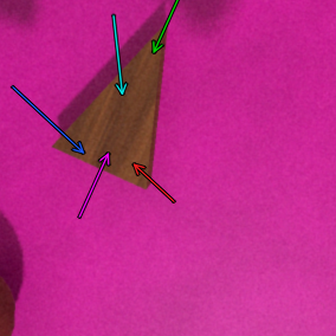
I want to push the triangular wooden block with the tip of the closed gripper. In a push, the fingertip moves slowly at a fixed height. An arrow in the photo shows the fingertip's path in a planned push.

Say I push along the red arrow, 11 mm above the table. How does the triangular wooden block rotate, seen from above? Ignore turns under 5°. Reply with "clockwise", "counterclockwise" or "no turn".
clockwise
